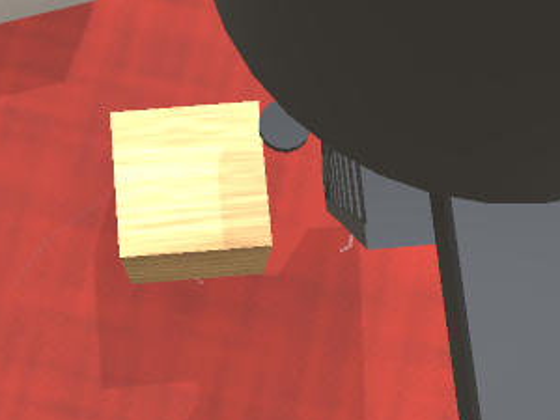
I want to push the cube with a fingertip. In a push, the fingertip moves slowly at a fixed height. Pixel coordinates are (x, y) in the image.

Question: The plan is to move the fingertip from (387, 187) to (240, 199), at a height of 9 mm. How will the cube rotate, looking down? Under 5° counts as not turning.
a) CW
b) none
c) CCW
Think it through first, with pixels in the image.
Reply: In the image, it goes mostly left.
The center of mass is at (191, 197). Projected to the push's height, it's at (191, 203).
The push's line passes through the center of mass.
Pushing left, through the center of mass, slides it with almost no turn.
Answer: b
